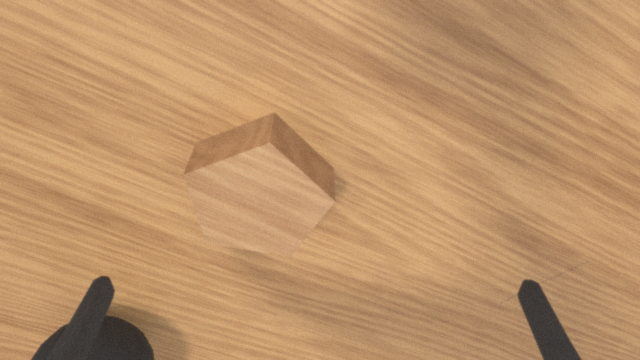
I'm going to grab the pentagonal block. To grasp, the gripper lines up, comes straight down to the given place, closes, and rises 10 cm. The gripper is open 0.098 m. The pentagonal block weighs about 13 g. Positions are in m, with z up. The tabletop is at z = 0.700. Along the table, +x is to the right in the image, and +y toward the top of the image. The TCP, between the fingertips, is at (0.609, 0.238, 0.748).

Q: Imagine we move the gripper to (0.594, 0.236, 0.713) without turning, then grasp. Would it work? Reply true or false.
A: true

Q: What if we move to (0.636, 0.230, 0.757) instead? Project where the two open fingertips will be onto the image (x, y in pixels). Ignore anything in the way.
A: (219, 334) and (633, 337)

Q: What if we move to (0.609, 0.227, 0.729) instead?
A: (146, 257) and (488, 260)
